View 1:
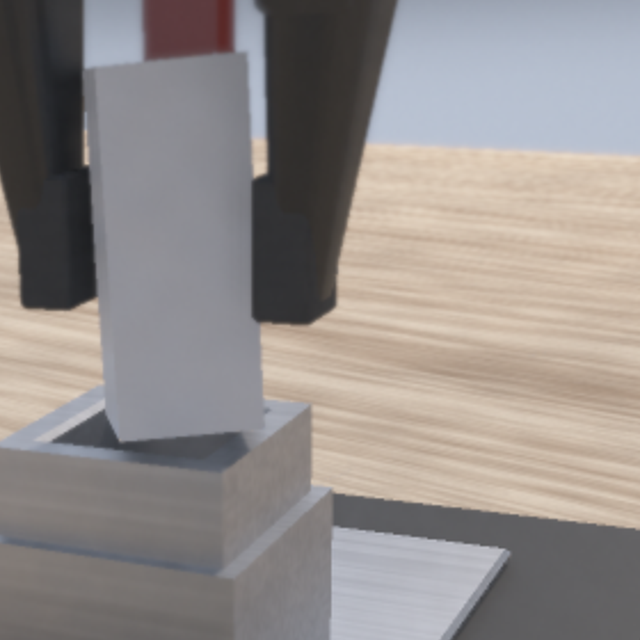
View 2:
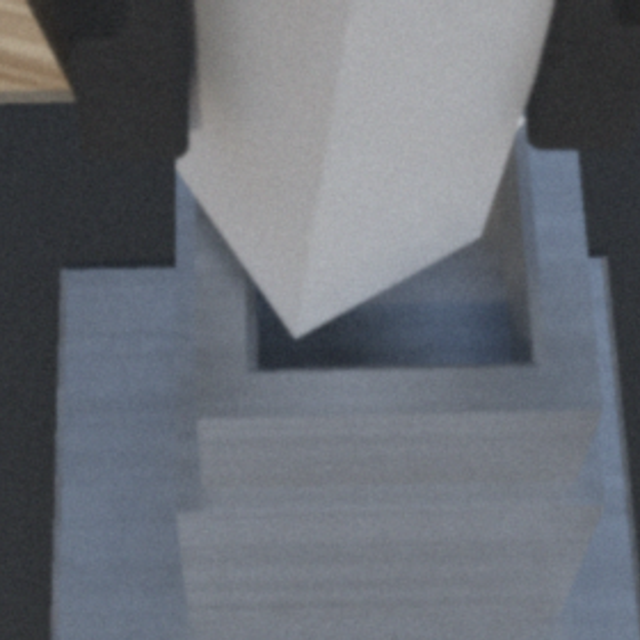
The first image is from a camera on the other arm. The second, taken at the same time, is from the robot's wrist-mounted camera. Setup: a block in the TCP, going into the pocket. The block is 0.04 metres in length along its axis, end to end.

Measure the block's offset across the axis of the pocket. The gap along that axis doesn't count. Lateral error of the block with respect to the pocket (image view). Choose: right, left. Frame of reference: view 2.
Left
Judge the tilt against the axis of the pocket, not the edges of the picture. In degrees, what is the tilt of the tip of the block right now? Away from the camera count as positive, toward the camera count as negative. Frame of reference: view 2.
+3°
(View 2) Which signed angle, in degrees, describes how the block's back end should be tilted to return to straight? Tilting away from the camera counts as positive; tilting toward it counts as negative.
+3°
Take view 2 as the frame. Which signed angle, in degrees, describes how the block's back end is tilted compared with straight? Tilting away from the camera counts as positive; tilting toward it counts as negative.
-3°
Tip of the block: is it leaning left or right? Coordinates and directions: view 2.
Left.
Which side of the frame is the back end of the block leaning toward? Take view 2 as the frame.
Right
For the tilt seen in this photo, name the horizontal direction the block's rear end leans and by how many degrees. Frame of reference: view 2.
Right, 4°
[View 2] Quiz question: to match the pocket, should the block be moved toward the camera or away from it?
Toward it
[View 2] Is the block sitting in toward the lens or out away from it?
out
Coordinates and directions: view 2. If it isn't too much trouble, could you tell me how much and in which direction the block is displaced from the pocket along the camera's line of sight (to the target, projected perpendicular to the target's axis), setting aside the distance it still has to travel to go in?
2 mm away from the camera
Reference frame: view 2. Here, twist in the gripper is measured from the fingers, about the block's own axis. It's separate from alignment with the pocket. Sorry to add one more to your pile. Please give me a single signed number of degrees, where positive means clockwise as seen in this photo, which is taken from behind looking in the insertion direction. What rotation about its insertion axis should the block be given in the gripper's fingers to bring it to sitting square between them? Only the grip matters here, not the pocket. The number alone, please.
31
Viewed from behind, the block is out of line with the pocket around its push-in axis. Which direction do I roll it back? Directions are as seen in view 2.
Clockwise
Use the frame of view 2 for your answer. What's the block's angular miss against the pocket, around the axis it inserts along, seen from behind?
32 degrees counterclockwise
